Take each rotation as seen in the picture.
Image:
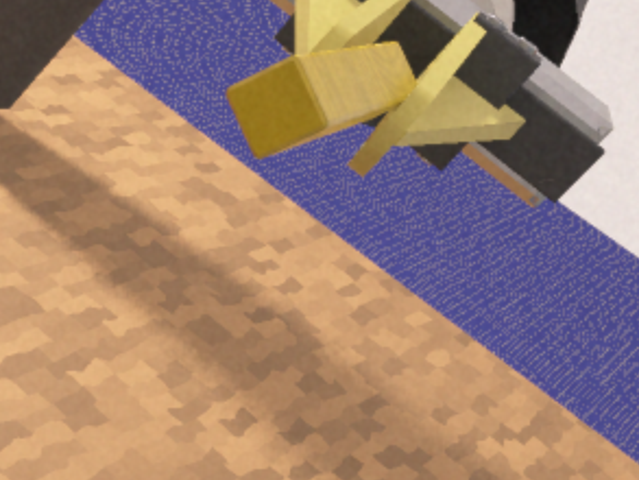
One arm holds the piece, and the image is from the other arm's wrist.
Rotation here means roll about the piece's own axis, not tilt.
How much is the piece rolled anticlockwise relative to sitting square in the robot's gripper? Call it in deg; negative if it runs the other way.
-25

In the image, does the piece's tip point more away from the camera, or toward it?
toward
